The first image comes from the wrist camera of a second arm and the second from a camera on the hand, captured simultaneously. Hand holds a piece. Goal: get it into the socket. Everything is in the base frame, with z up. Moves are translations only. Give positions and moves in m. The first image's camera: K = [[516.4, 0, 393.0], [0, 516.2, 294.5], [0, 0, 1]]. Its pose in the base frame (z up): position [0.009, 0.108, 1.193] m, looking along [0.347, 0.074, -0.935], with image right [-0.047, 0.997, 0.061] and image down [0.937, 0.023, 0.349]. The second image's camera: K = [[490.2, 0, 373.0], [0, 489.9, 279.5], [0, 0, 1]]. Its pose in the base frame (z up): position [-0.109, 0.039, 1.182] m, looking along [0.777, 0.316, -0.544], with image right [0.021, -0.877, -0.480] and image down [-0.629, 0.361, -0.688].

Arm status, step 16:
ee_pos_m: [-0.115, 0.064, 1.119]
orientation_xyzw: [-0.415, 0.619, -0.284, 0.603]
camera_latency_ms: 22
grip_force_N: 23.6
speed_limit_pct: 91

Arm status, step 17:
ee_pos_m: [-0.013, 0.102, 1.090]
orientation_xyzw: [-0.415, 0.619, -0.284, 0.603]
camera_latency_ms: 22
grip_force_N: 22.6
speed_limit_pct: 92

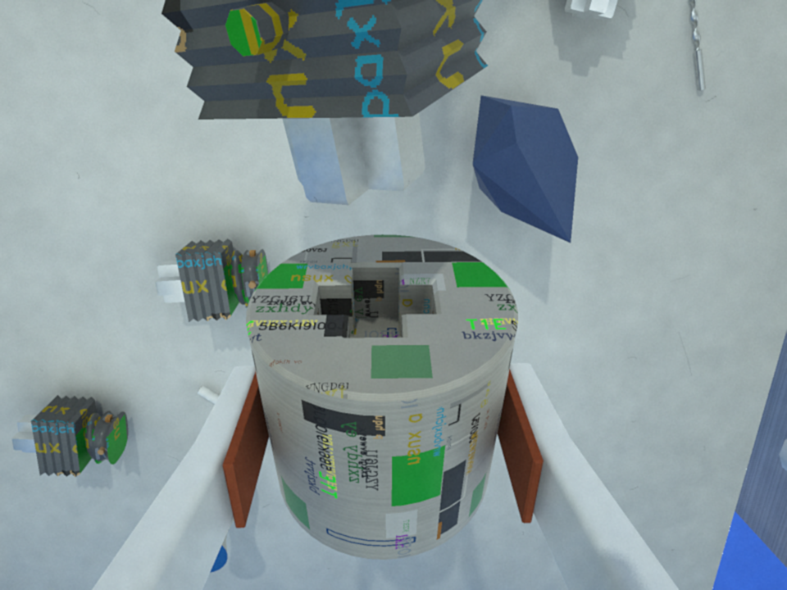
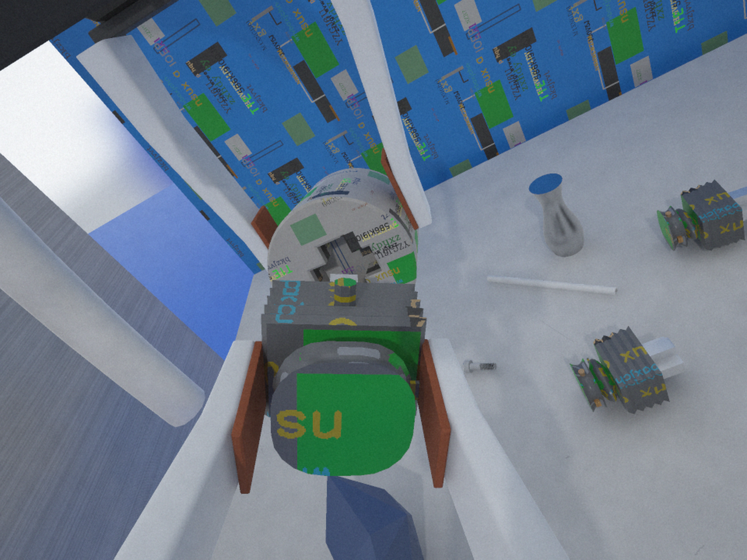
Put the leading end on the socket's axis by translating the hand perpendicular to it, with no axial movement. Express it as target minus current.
[0.001, 0.002, 0.003]
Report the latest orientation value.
[-0.415, 0.619, -0.284, 0.603]
